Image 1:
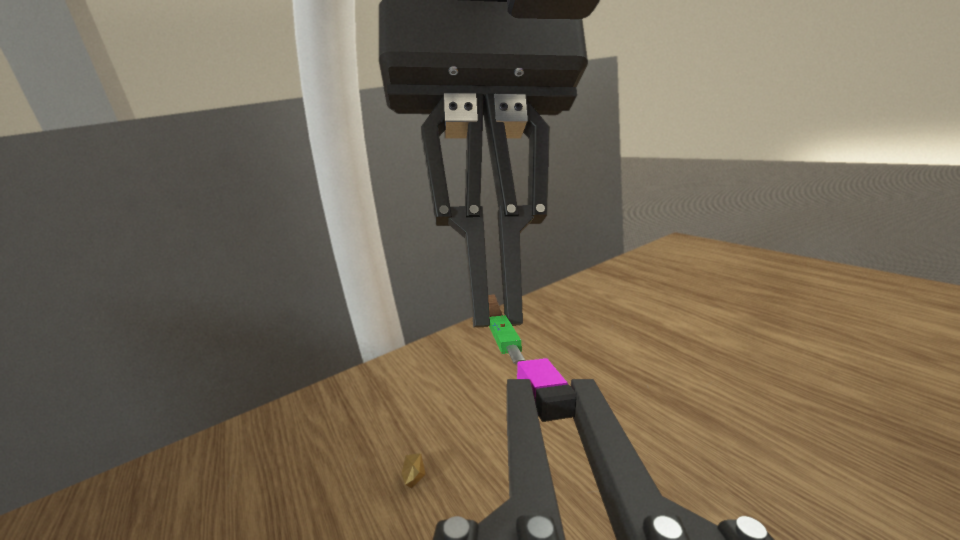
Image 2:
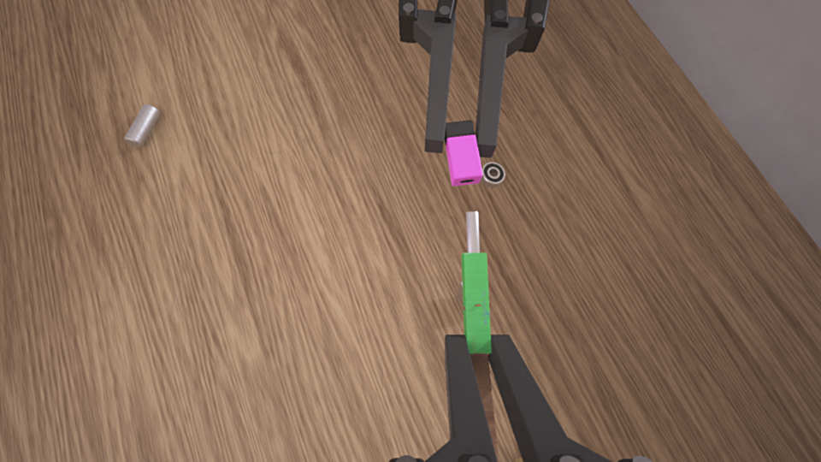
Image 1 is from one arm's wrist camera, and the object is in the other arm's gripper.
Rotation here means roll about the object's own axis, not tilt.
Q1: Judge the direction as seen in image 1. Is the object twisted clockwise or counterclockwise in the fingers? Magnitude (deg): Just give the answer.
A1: 4° counterclockwise
